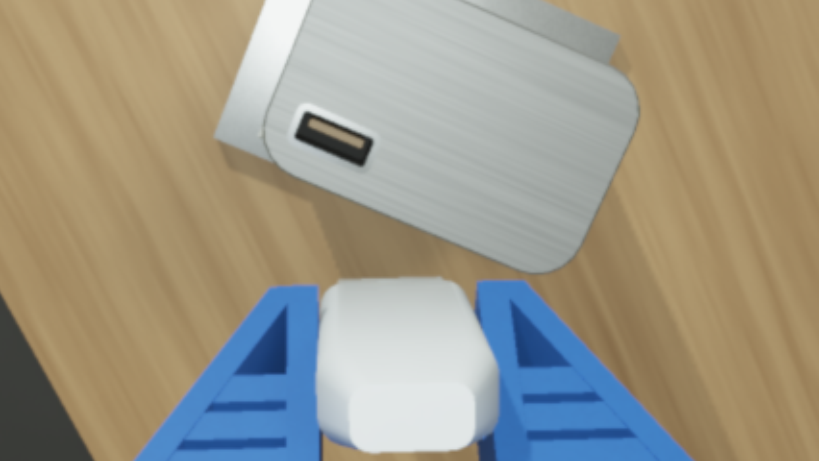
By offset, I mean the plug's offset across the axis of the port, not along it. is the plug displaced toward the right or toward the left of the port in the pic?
toward the right

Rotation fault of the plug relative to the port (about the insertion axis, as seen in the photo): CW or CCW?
CCW

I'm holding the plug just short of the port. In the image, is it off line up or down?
down
